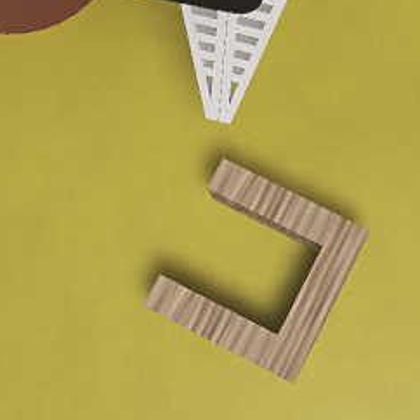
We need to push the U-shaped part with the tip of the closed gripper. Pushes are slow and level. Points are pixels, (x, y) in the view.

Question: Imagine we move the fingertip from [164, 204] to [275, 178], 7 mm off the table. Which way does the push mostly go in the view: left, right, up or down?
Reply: right

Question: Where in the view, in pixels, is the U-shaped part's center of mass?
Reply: [271, 278]

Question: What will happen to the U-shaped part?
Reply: It slides, and turns clockwise by about 30° (seen from above).
